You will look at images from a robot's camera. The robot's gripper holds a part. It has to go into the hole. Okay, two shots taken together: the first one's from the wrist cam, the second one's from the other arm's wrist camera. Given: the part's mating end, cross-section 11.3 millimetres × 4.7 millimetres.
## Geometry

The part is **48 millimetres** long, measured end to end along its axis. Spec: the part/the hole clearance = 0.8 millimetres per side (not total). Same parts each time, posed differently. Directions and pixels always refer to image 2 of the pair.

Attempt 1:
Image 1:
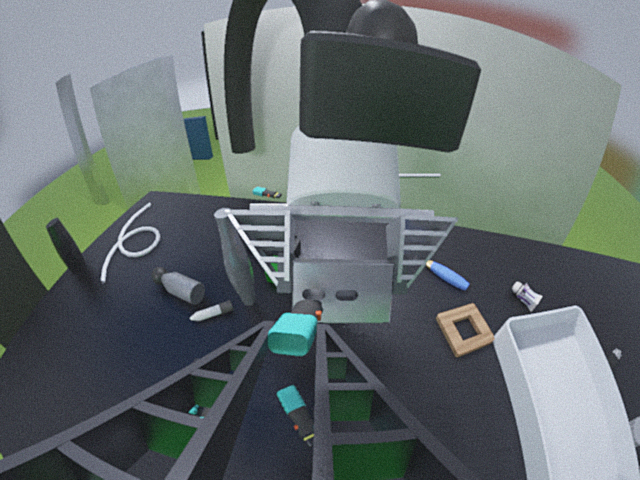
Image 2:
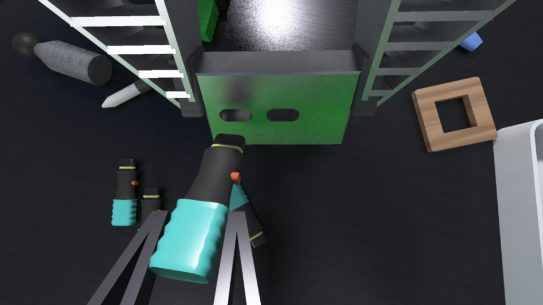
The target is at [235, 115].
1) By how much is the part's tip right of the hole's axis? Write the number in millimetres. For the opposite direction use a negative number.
-0.3
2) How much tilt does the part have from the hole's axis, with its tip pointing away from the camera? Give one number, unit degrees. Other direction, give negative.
-2
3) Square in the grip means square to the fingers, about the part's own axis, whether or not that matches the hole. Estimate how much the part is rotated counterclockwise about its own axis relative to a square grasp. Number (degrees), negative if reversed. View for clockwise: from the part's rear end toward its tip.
1
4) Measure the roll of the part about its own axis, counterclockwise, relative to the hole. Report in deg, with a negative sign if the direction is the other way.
1
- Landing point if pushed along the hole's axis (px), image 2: [234, 119]

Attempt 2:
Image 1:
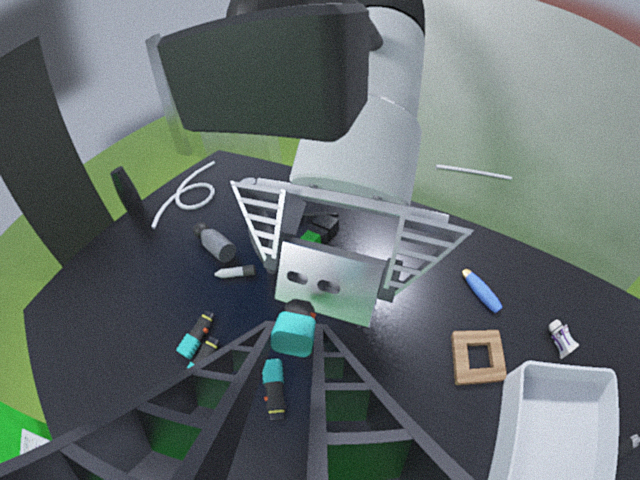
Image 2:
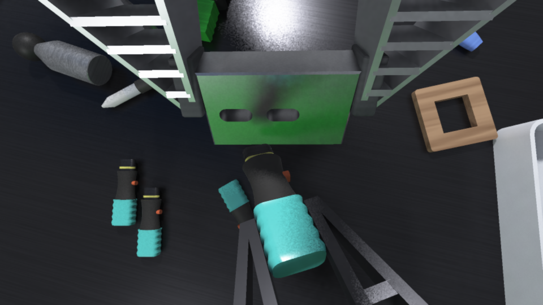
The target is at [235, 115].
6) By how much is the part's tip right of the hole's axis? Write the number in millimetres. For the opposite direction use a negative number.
9.6
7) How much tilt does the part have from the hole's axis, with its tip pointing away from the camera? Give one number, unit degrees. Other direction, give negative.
11
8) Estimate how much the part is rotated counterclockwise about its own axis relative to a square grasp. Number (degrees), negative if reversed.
-9
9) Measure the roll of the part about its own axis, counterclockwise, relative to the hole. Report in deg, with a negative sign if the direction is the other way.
0
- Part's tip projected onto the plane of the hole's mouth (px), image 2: [257, 133]
